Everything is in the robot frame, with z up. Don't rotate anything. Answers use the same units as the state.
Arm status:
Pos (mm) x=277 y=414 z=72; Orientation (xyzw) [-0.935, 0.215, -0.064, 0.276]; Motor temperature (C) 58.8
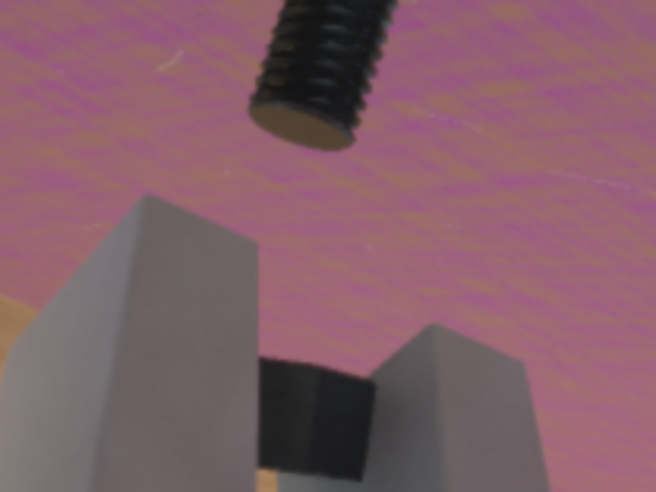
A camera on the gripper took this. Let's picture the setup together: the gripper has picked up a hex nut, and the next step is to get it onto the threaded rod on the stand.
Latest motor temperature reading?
58.8 C
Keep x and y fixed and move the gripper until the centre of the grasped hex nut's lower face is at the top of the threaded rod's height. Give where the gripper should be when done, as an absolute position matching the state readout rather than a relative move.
x=277 y=414 z=56
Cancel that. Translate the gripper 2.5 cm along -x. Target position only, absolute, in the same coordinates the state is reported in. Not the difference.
x=252 y=414 z=72
